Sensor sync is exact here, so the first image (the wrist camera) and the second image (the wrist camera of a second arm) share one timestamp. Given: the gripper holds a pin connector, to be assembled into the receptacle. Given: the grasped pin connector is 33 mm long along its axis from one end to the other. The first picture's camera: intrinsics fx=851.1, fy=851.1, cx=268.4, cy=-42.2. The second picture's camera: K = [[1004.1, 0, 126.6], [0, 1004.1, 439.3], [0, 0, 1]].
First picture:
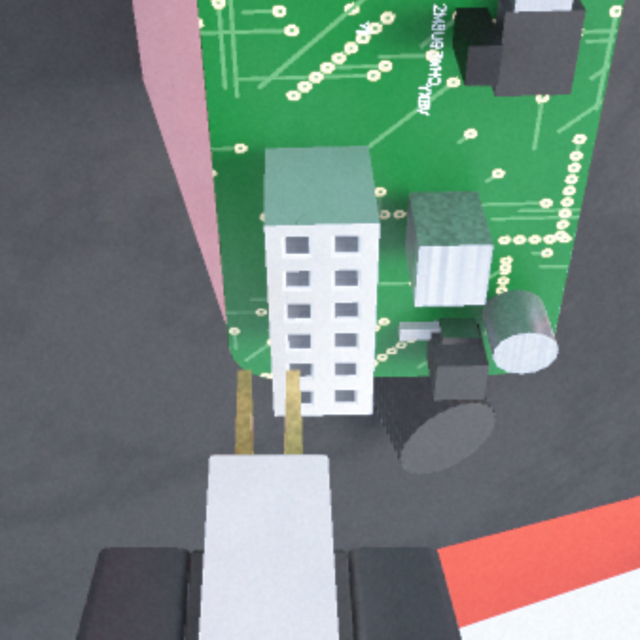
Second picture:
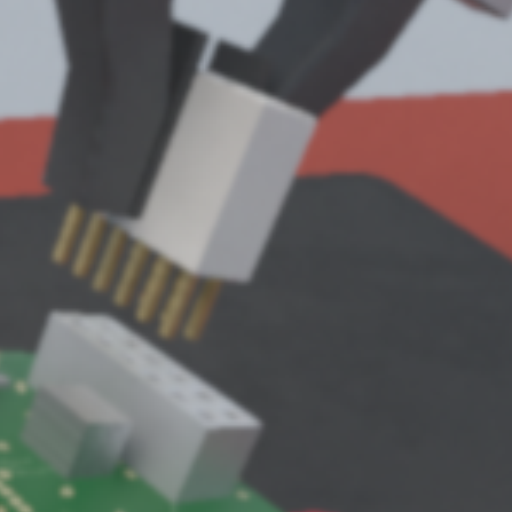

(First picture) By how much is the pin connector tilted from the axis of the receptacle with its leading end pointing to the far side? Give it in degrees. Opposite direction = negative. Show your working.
Leading end at (268, 443)
10 mm back along its center line: (268, 538)
If it were straight, that would be at (268, 538)
The difference has a component of 0.0 px to the near side
At about 5.03 px/mm, that's 0.0 / 5.03 = 0.0 mm
Its rear end leans asin(0.0 / 10) = 0° that way
Answer: 0

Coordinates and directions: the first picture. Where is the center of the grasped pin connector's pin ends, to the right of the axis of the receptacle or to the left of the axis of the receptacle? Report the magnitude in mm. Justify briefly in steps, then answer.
Leading end at (268, 443), receptacle at (322, 328)
Gap along the axis ≈ 3.5 mm
Pushed straight in, it lands at (268, 413)
Its miss has a component of 56.0 px left
Scale that way ≈ 8.82 px/mm
Offset = 56.0 / 8.82 = 6.3 mm
Answer: 6.3 mm left

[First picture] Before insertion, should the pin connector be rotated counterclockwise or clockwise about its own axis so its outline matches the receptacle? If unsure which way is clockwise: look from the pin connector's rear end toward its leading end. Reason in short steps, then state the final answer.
Across its leading end, its midline runs from (240, 443) to (297, 443)
Matched to the receptacle, that would run from (240, 443) to (297, 442)
So it's rolled about 2° clockwise
Answer: counterclockwise

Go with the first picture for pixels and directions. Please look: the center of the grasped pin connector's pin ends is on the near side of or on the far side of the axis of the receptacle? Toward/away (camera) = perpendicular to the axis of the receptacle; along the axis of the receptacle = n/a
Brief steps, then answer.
The first picture: leading end at (268, 443), receptacle at (322, 328)
The second picture: leading end at (122, 297), receptacle at (153, 367)
Let g be the gap along the axis, d the offset away from the first picture's camera, and s the offset to the right in the first picture
s ≈ -6.3 mm
In the first picture it looks 11.8 mm out along the axis: 0.81 g + 0.59 d + 0.02 s = 11.8
In the second picture it looks -8.1 mm across the axis (right is positive): -0.78 d - 0.62 s = -8.1
Solving: g = 3.5 mm, d = 15.4 mm
Answer: far side

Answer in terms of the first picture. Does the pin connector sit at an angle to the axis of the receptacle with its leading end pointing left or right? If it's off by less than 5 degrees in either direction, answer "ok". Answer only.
ok
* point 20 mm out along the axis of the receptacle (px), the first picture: (334, 526)
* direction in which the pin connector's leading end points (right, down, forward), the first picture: [0.00, -0.50, 0.87]
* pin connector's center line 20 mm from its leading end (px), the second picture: (172, 167)
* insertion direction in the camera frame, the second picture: [-0.35, 0.86, 0.37]
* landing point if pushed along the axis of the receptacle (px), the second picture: (114, 319)

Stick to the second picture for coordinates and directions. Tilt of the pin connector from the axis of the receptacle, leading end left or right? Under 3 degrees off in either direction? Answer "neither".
neither

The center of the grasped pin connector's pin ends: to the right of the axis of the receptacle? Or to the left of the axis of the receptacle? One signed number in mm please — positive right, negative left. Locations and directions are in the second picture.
-7.6

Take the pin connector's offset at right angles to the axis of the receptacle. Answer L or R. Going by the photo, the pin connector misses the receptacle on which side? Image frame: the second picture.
L
